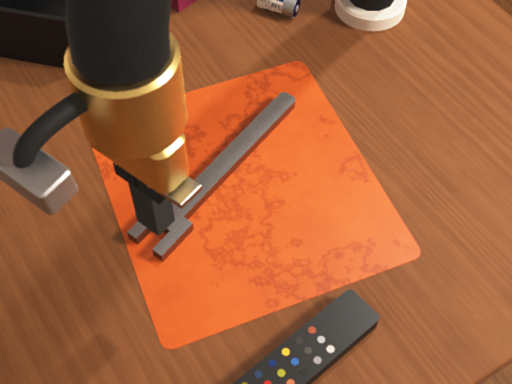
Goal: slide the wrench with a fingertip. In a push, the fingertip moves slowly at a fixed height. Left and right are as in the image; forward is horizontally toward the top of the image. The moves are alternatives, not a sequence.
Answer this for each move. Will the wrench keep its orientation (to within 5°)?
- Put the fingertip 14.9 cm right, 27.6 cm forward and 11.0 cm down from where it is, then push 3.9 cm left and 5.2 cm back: Yes.
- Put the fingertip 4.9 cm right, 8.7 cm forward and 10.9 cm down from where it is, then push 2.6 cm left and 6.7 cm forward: No.
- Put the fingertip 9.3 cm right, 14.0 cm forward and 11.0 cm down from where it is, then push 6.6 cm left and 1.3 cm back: Yes.
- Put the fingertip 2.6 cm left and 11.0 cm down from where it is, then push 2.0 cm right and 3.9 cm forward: Yes.
